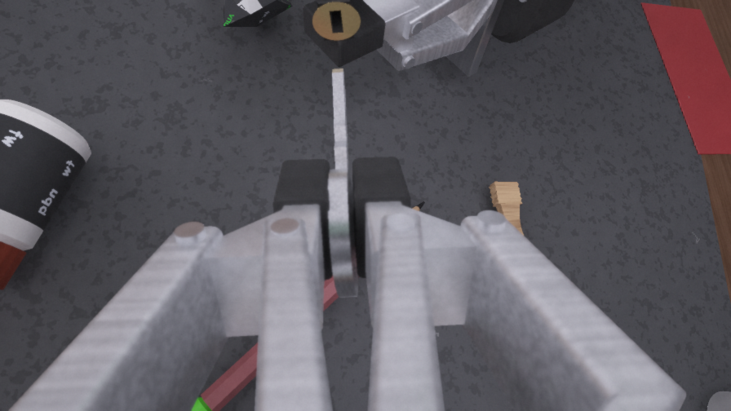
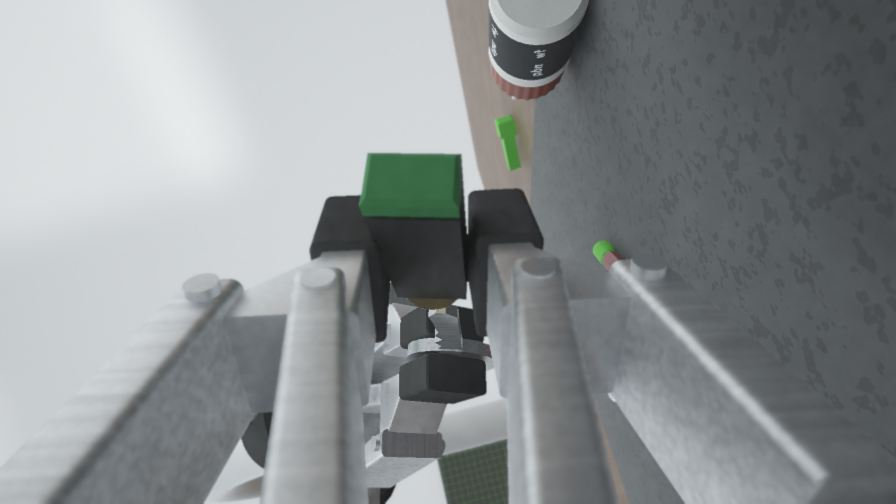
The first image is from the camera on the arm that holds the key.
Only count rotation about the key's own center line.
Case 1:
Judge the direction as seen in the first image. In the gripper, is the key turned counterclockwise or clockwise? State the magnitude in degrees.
5° counterclockwise
